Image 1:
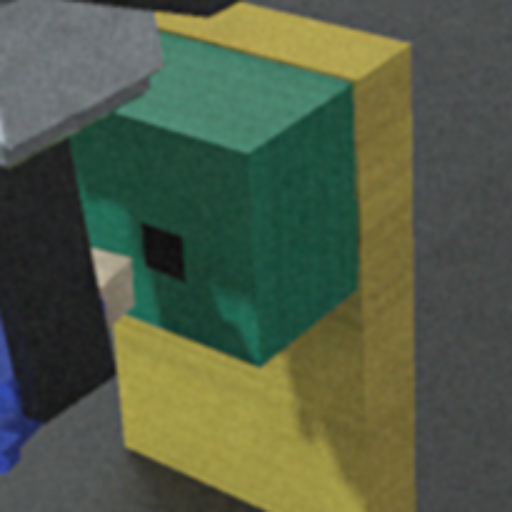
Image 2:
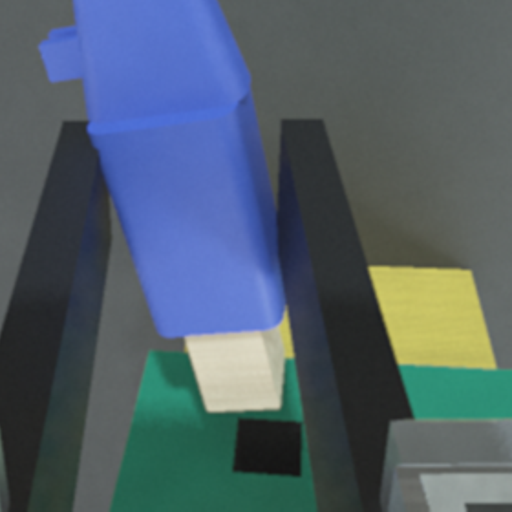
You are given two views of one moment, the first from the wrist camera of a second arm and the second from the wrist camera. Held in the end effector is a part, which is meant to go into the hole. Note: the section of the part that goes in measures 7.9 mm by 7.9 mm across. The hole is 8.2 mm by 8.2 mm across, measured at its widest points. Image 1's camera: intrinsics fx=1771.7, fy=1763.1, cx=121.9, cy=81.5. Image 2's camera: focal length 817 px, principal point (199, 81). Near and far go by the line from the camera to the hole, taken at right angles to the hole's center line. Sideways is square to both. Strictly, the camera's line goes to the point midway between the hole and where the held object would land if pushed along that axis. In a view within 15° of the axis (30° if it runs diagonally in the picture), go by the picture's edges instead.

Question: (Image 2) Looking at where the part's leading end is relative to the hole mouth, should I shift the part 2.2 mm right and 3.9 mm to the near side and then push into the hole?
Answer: Not yet. That move goes the wrong way. Tilt the part's rear end 10° right, pivoting on its tip. Shift the part 2.2 mm right and 3.9 mm to the far side. Then push it straight in.
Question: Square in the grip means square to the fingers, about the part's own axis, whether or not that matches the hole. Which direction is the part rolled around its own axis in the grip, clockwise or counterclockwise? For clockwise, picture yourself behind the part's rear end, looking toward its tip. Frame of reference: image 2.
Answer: Clockwise
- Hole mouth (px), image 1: (163, 251)
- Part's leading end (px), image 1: (110, 274)
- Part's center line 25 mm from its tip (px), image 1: (17, 364)
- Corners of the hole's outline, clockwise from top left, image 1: (140, 221), (182, 236), (185, 282), (144, 266)
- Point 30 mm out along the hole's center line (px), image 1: (31, 343)
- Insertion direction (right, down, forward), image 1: [0.64, -0.38, 0.67]
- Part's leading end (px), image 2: (247, 383)
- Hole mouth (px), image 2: (268, 446)
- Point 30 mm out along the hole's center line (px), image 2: (264, 245)
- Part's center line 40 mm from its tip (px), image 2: (158, 57)
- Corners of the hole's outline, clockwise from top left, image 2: (237, 417), (302, 421), (301, 477), (231, 472)
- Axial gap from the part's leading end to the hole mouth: 14.3 mm
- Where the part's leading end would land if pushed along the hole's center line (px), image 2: (250, 473)
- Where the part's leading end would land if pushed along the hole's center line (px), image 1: (170, 232)
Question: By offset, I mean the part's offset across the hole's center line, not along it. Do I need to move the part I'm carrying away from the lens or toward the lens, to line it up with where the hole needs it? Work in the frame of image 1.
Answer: I need to move it away from the lens.
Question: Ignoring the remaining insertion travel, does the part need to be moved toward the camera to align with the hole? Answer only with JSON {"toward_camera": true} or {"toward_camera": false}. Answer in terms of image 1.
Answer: {"toward_camera": false}
